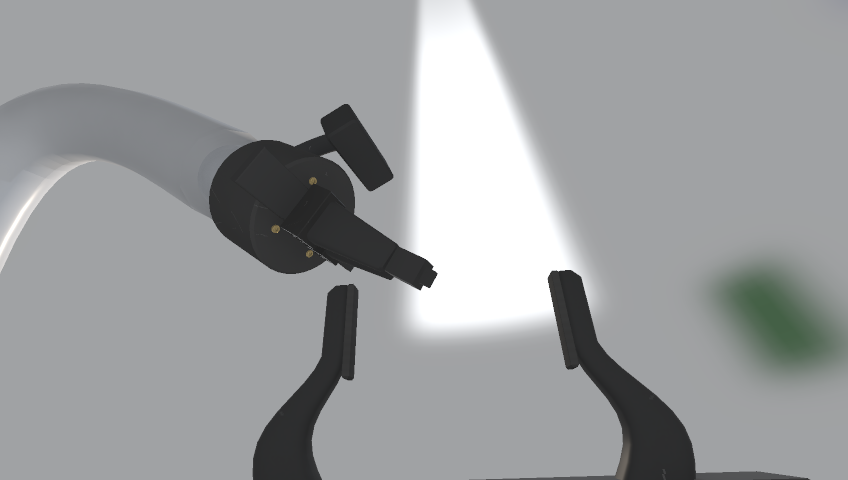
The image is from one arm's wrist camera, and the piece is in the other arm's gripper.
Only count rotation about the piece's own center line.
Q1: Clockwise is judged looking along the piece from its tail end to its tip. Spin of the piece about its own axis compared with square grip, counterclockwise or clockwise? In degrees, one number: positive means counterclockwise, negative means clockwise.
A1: -5
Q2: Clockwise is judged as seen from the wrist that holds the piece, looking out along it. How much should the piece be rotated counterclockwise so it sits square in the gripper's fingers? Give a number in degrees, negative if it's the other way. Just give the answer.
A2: 5
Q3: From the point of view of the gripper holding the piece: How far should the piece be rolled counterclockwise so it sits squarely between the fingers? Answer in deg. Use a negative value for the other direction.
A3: 5
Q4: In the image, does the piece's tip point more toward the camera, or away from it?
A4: Toward
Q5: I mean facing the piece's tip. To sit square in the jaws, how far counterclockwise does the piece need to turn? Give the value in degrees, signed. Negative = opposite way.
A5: -5
